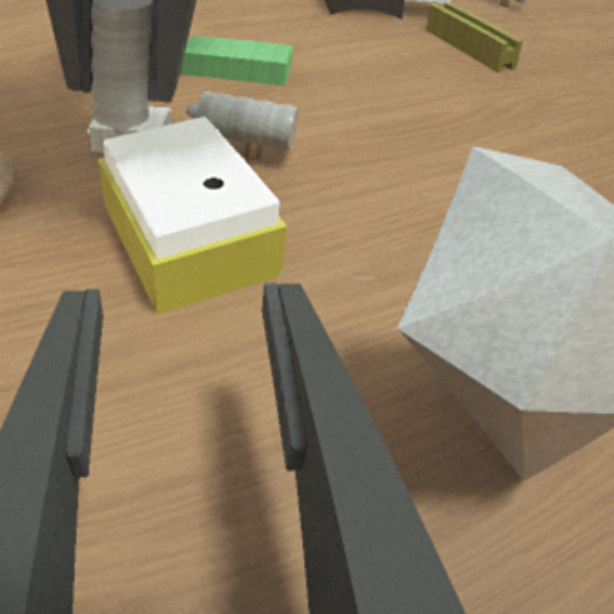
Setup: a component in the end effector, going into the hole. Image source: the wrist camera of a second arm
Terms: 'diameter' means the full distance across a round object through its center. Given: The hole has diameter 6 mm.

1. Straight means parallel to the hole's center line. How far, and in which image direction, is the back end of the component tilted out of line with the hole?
6° to the right
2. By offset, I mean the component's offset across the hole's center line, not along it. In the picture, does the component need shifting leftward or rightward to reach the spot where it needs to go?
It needs shifting rightward.
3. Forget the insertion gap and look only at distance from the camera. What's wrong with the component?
Too far from the camera.
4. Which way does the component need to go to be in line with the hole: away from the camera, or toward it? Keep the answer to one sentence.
It needs to go toward the camera.
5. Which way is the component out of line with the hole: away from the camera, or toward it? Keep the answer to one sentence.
It is out of line away from the camera.
